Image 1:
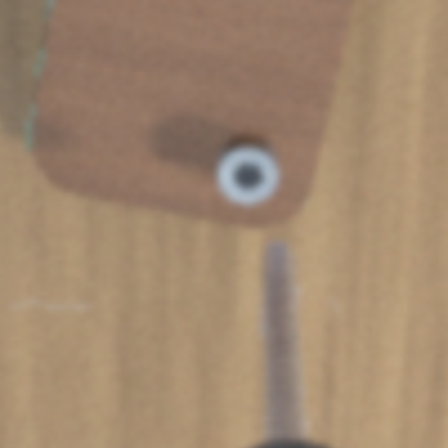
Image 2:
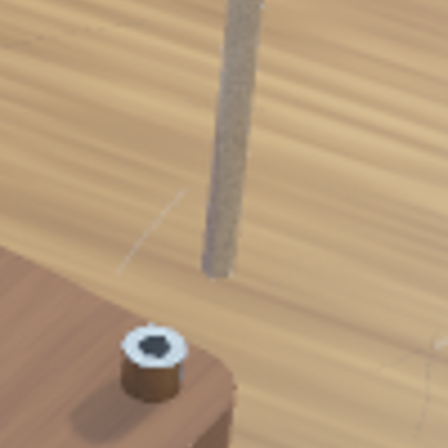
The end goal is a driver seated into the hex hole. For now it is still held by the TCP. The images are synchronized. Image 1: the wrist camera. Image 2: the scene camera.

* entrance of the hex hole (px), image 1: (248, 176)
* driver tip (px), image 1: (278, 254)
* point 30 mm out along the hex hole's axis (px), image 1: (245, 264)
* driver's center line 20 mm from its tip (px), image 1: (280, 318)
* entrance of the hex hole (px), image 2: (154, 346)
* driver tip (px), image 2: (218, 270)
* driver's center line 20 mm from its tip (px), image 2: (229, 157)
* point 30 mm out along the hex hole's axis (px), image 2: (171, 182)
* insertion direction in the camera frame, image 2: [-0.07, 0.82, 0.57]
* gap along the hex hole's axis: 13.5 mm
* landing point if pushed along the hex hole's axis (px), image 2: (209, 342)
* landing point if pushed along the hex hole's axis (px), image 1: (277, 216)
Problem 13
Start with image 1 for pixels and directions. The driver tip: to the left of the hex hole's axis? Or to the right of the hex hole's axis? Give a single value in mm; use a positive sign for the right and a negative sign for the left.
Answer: 4.6
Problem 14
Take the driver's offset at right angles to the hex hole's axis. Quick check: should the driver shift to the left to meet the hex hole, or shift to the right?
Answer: It should shift to the left.
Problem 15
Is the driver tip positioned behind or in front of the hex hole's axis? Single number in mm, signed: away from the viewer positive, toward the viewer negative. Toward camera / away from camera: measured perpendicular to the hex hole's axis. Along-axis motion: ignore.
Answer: 6.6
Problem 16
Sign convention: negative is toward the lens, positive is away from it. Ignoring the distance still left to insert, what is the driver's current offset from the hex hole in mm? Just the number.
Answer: 6.6
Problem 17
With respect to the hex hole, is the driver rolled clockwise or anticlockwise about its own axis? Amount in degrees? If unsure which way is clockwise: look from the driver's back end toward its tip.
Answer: Hard to tell from this view: probably between 3 degrees clockwise and 30 degrees anticlockwise. A closer look or another angle would help.
